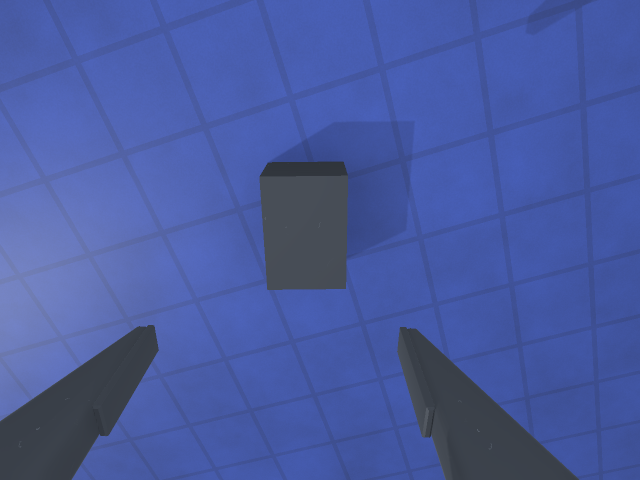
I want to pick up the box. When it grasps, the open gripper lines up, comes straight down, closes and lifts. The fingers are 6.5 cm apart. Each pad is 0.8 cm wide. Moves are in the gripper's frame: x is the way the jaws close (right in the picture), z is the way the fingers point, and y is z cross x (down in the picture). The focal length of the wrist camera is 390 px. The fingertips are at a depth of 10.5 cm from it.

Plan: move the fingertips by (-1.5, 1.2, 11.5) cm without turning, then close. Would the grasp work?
No
